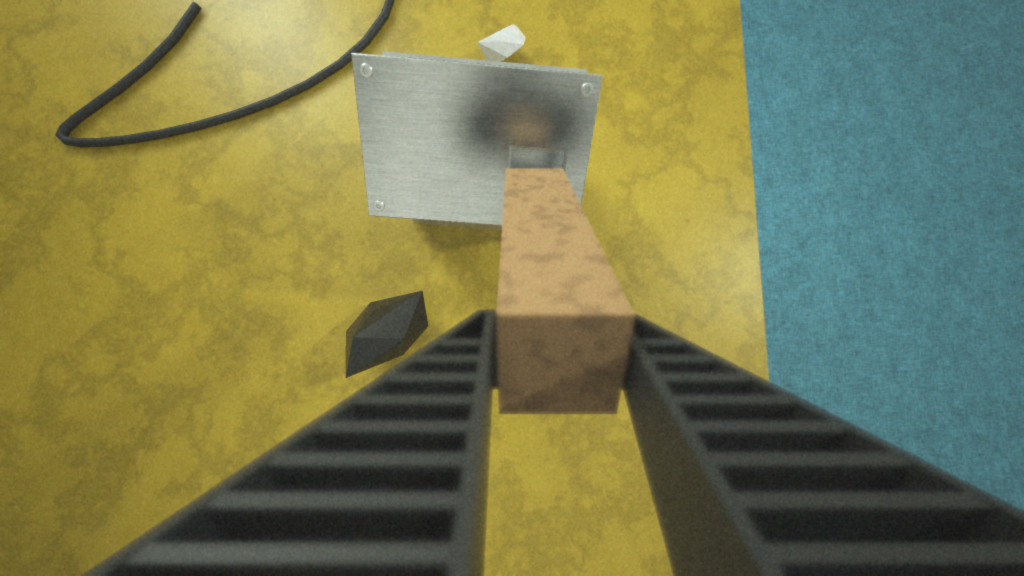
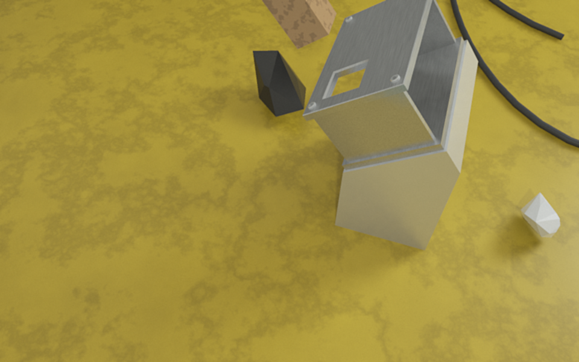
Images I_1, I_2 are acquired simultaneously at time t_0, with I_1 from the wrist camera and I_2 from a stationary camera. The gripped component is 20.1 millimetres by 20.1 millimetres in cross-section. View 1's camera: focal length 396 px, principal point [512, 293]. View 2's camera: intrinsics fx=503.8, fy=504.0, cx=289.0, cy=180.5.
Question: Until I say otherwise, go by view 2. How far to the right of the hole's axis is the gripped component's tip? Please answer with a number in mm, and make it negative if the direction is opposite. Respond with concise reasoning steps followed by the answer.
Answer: Tip at [317, 31], hole at [345, 79]
Gap along the axis ≈ 32.0 mm
Pushed straight in, it lands at [347, 75]
Its miss has a component of 3.7 px right
Scale that way ≈ 1.8 px/mm
Offset = 3.7 / 1.8 = 2.1 mm
Answer: 2.1
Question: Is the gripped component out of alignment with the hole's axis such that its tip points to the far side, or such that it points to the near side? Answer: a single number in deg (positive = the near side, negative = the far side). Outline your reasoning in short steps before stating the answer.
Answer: Tip at [317, 31]
10 mm back along its center line: [306, 16]
If it were straight, that would be at [306, 16]
The difference has a component of 0.0 px to the near side
At about 0.64 px/mm, that's 0.0 / 0.64 = 0.0 mm
Its rear end leans asin(0.0 / 10) = 0° that way
Answer: 0
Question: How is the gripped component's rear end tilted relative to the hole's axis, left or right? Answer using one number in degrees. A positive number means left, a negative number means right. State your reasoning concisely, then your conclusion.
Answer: Tip at [317, 31]
10 mm back along its center line: [306, 16]
If it were straight, that would be at [306, 16]
The difference has a component of 0.0 px left
At about 1.96 px/mm, that's 0.0 / 1.96 = 0.0 mm
Its rear end leans asin(0.0 / 10) = 0° that way
Answer: 0
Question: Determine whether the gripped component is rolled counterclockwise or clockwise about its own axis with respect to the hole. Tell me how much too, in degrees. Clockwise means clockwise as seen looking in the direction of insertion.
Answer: 4 degrees counterclockwise
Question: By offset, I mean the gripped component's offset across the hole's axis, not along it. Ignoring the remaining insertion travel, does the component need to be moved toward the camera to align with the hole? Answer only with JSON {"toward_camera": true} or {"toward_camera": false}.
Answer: {"toward_camera": true}
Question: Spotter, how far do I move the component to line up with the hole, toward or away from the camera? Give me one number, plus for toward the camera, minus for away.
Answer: +1.8 mm
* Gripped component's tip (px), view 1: [533, 196]
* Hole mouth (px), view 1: [535, 177]
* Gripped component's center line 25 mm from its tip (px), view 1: [537, 219]
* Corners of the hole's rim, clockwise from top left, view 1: [511, 147], [565, 152], [558, 204], [507, 201]
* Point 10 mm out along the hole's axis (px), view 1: [537, 183]
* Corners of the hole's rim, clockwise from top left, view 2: [334, 72], [367, 60], [357, 86], [323, 97]
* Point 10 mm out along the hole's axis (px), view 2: [336, 65]
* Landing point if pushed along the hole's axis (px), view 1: [530, 175]
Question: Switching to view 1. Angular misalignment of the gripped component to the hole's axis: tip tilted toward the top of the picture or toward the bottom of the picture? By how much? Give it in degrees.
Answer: 0 degrees
